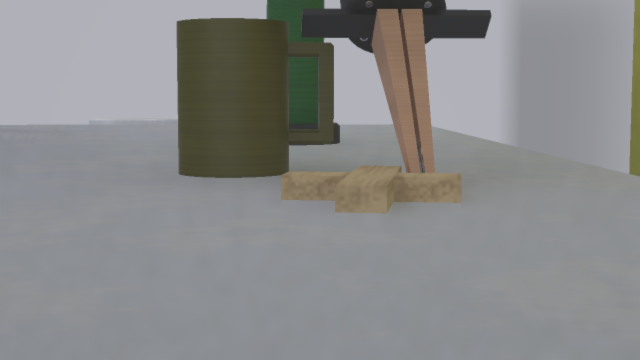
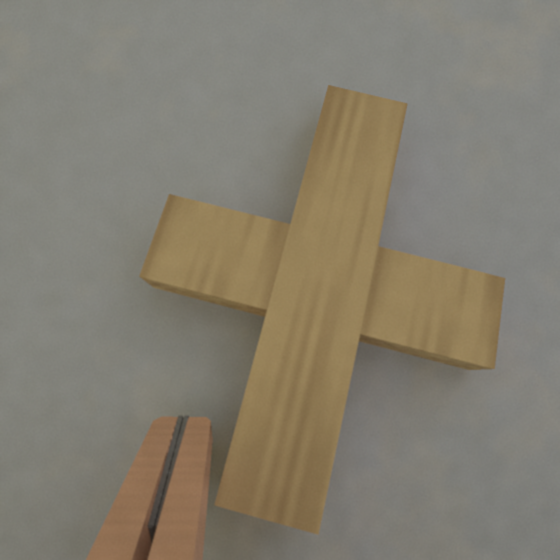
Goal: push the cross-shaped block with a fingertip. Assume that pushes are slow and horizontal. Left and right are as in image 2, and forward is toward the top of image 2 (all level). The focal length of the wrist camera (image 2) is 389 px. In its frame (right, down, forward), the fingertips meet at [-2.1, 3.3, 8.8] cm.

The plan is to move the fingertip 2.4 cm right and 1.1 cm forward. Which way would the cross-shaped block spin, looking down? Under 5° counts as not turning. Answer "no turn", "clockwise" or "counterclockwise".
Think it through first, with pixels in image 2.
The push goes from [184, 424] to [288, 375].
In image 2, it goes mostly right.
The center of mass is at [321, 283].
The push's line passes below the center of mass.
Pushing right, below the center of mass, turns it counterclockwise.
Answer: counterclockwise
